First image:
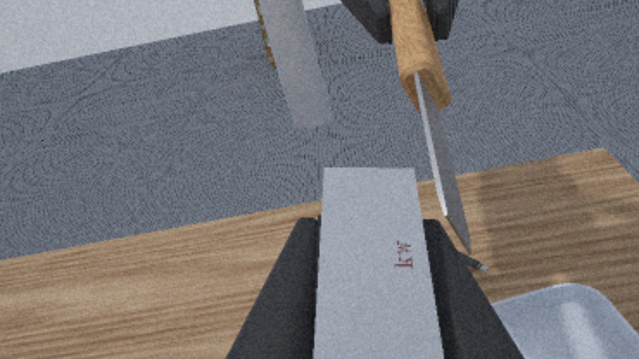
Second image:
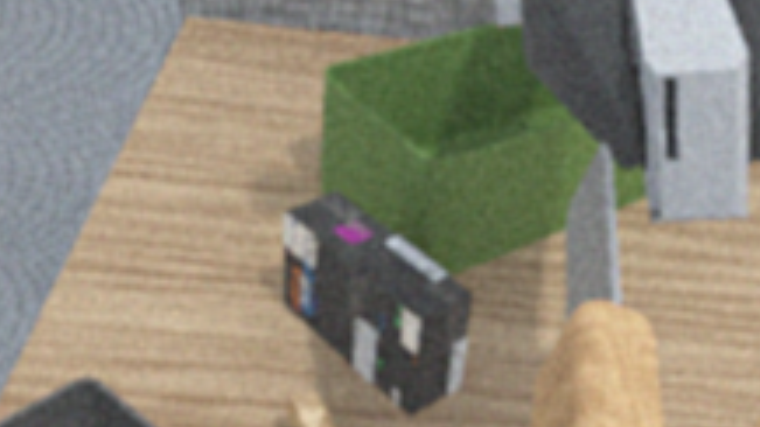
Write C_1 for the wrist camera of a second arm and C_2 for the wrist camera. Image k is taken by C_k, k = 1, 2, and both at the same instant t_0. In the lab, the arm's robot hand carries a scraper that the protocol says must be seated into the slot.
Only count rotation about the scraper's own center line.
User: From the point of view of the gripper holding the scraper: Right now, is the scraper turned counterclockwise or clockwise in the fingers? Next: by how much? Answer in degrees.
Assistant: Clockwise, 24 degrees
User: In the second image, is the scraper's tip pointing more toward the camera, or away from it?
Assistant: Away
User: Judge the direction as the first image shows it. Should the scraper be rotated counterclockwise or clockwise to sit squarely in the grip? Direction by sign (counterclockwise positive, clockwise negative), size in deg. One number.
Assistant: -24
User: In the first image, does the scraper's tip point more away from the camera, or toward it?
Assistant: Toward
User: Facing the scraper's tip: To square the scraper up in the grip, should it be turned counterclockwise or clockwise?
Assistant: Clockwise
